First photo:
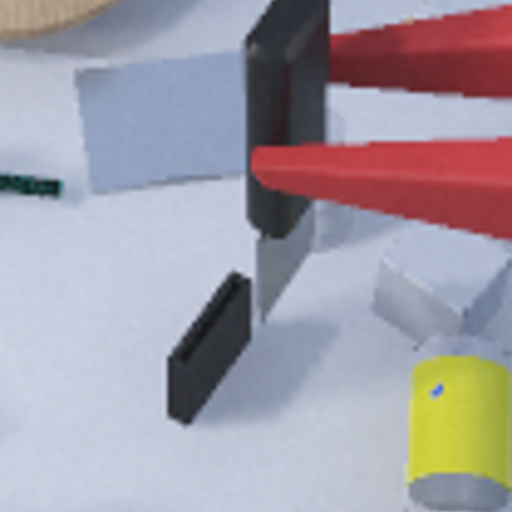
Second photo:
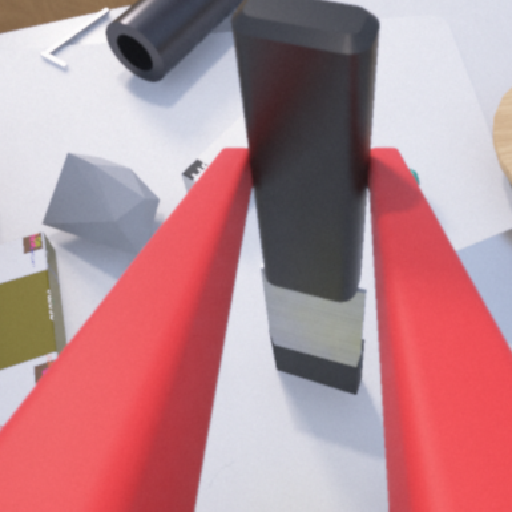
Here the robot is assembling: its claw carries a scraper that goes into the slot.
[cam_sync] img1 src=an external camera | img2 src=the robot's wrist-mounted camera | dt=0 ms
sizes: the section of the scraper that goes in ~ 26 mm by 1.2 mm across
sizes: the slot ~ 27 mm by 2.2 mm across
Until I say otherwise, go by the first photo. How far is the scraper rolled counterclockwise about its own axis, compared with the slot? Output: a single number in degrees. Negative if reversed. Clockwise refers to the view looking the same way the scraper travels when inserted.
2
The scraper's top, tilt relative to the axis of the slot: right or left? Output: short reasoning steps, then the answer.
Leading end at [285, 286]
50 mm back along its center line: [286, 181]
If it were straight, that would be at [295, 185]
The difference has a component of 8.7 px left
At about 4.38 px/mm, that's 8.7 / 4.38 = 2.0 mm
Its top leans asin(2.0 / 50) = 2° that way, so its leading end points right
Final answer: Left
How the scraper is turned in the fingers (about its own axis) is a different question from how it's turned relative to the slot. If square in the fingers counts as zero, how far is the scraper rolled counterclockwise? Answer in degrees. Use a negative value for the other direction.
-16
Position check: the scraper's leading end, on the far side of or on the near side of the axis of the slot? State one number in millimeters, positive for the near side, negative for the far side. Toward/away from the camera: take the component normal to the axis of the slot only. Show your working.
The first photo: leading end at [285, 286], slot at [210, 321]
The second photo: leading end at [315, 354], slot at [316, 335]
Let g be the gap along the axis, d the offset away from the first photo's camera, and s the offset to the right in the first photo
s ≈ 18.3 mm
In the first photo it looks 9.4 mm out along the axis: 0.45 g + 0.89 d - 0.03 s = 9.4
In the second photo it looks -0.7 mm across the axis (right is positive): 0.99 d + 0.12 s = -0.7
Solving: g = 27.9 mm, d = -2.9 mm
Final answer: 2.9
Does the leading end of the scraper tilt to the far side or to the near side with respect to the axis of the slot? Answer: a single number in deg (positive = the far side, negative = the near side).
-1
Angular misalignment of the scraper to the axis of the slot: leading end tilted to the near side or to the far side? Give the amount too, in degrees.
1 deg to the near side
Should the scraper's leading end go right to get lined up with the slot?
No
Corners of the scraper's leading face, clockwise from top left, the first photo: [308, 250], [310, 251], [263, 322], [260, 321]
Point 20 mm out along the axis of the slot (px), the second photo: [314, 307]
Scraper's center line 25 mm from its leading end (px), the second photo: [313, 310]
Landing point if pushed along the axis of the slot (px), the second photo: [317, 390]
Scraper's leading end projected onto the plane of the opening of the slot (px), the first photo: [281, 336]
